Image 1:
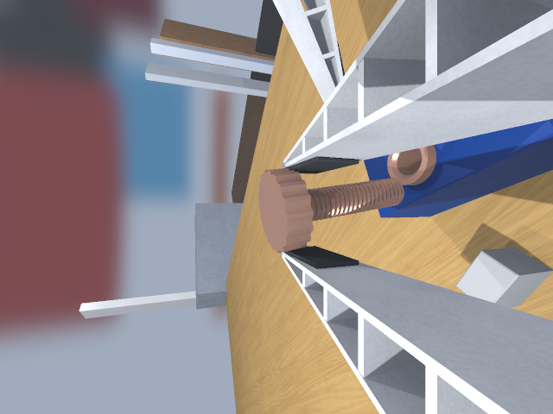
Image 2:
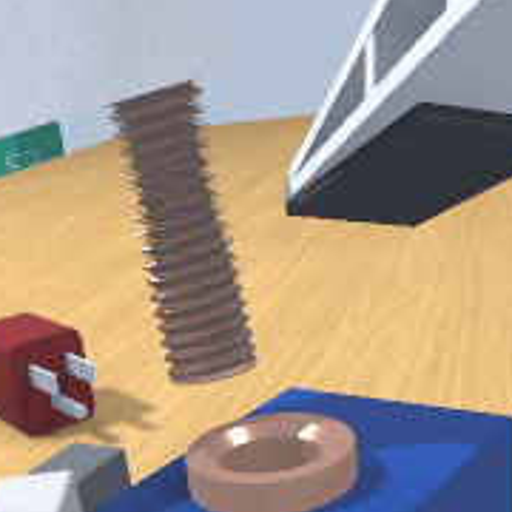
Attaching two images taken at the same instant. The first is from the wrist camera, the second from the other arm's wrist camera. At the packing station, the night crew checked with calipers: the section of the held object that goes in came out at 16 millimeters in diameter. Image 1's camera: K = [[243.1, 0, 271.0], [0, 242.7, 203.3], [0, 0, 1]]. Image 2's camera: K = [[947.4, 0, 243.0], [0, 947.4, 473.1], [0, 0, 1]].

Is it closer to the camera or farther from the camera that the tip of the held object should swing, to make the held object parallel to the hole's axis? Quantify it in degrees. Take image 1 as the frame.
closer, 1.7°
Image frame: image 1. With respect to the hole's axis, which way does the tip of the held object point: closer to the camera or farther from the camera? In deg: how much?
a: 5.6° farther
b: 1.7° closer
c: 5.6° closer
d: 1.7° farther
d
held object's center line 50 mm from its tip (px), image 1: [313, 204]
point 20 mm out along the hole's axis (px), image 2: [254, 323]
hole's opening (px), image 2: [269, 445]
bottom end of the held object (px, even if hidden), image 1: [392, 191]
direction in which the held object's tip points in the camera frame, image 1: [0.94, -0.14, 0.32]
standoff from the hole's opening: 8 mm
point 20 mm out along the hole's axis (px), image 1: [376, 158]
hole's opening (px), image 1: [405, 160]
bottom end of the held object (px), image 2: [214, 372]
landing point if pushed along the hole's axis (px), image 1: [403, 192]
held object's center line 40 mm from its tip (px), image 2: [160, 127]
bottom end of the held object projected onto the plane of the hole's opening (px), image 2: [220, 415]
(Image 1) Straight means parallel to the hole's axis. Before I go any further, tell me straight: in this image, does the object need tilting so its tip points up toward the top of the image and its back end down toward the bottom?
No
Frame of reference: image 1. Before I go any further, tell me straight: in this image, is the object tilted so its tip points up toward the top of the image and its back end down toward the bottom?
Yes
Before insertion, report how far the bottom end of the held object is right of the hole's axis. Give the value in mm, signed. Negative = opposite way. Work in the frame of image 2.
-7
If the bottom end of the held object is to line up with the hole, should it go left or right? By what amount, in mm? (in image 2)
right, 7 mm
